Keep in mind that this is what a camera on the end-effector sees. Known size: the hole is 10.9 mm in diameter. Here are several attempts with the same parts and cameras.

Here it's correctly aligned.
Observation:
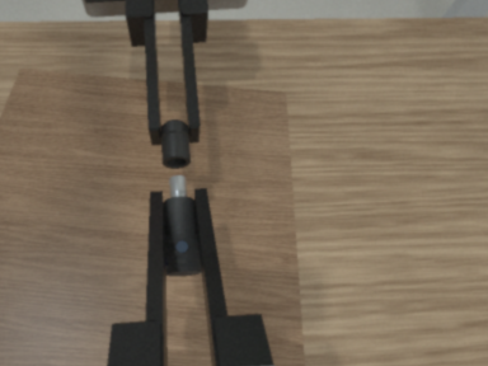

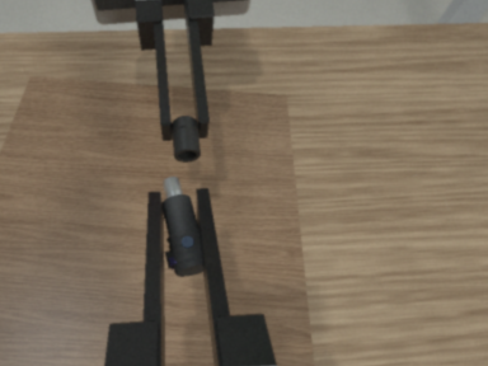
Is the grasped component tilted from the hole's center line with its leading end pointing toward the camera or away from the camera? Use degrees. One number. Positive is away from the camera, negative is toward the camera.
5
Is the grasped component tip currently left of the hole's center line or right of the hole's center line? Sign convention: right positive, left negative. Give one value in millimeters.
-10.7
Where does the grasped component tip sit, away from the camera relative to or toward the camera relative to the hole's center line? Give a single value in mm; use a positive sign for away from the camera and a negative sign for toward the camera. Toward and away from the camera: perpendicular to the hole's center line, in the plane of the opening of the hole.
-6.4
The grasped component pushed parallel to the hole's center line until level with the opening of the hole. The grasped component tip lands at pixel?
(168, 152)

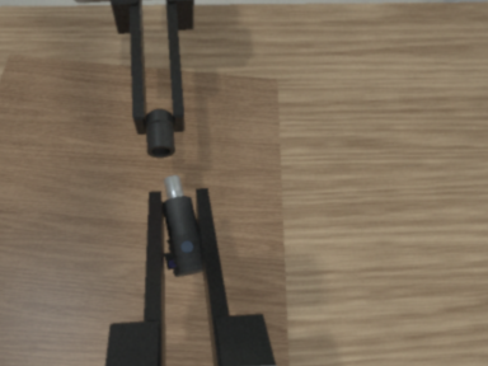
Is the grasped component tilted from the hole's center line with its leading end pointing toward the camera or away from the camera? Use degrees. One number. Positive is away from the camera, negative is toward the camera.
1
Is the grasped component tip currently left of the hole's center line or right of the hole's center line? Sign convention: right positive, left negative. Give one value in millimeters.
5.2
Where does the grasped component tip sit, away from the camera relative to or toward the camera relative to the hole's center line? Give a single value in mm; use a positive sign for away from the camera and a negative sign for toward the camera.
-1.4
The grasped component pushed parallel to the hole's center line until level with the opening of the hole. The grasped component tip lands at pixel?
(170, 150)

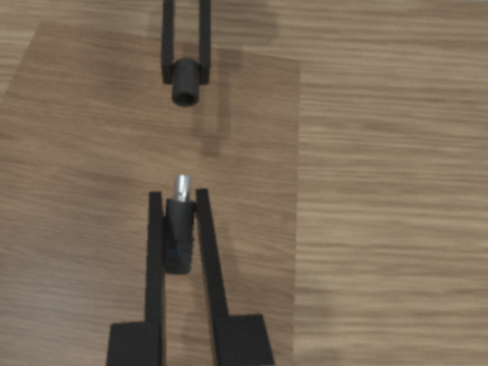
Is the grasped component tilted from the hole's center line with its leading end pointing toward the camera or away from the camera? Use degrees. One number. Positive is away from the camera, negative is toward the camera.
-24
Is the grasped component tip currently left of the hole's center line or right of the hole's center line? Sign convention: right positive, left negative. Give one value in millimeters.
-0.1
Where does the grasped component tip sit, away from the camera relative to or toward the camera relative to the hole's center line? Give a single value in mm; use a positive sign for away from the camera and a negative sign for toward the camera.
-3.5
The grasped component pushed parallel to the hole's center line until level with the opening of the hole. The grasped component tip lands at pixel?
(185, 96)

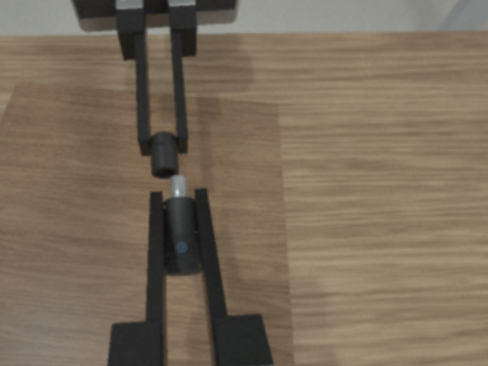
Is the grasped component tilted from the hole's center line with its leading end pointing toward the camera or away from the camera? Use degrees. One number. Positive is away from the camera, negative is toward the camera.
-3
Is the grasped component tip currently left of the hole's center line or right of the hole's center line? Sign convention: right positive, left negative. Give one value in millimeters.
7.0
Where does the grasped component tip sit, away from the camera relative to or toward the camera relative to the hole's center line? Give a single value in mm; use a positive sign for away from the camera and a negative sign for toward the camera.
-5.7
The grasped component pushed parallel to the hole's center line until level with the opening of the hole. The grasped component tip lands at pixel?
(177, 168)

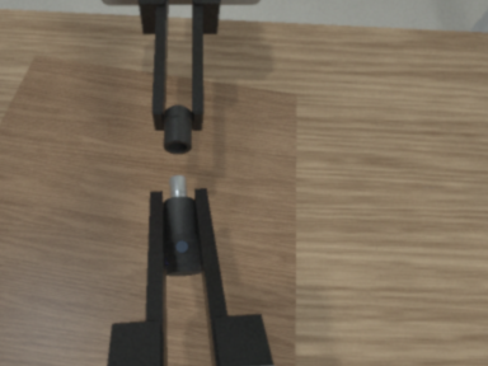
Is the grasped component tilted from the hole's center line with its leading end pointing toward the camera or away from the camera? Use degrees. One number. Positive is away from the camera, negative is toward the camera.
-1
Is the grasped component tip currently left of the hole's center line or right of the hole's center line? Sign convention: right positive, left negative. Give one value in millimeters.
0.3
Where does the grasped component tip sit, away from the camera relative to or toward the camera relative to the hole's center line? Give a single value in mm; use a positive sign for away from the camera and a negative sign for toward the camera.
2.6
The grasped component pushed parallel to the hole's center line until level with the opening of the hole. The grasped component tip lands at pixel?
(178, 150)

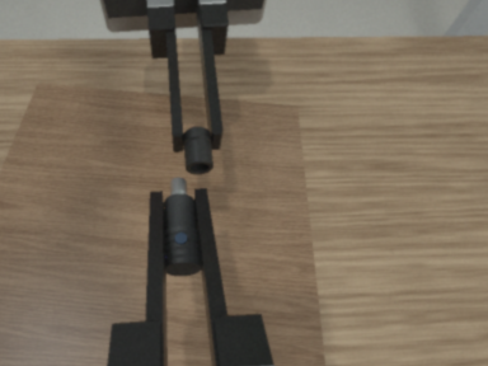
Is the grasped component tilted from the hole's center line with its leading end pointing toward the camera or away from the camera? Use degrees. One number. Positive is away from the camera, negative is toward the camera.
11
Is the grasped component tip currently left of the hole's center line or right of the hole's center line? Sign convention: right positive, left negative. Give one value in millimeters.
-12.5
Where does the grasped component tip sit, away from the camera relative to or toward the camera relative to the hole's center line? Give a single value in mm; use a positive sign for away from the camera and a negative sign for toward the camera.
0.1
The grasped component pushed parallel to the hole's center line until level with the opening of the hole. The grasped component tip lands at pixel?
(177, 170)

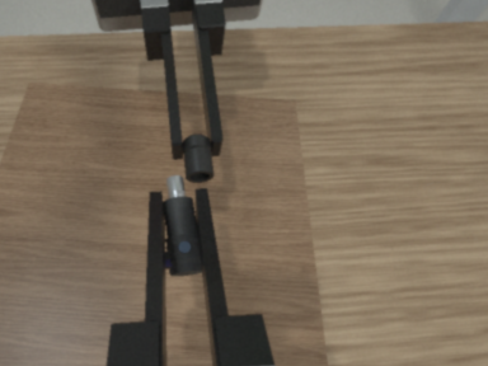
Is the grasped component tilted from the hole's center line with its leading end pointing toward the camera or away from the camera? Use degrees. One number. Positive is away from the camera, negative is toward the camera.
-2
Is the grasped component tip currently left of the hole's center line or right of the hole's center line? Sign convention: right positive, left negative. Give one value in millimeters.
-14.0
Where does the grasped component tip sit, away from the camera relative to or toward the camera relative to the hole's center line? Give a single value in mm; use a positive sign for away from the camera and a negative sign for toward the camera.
-2.7
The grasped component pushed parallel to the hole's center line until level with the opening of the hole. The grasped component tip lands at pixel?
(174, 178)
